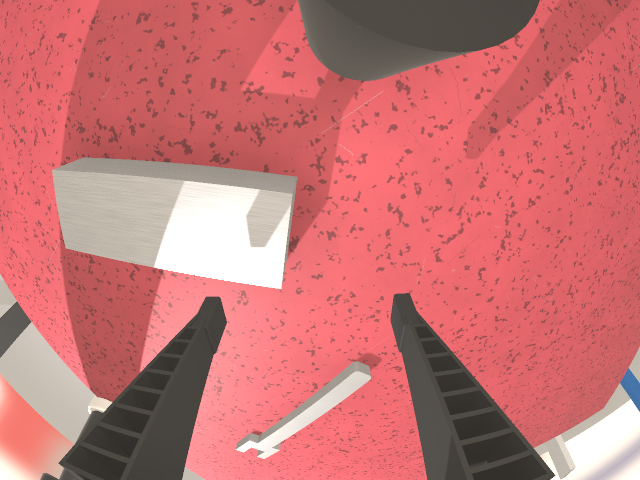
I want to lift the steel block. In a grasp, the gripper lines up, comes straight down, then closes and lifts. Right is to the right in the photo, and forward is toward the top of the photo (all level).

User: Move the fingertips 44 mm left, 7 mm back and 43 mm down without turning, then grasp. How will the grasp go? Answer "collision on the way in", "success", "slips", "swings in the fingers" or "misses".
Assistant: slips

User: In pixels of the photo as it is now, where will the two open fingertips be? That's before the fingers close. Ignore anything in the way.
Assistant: (183, 275) and (310, 275)

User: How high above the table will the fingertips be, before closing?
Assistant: 20 mm
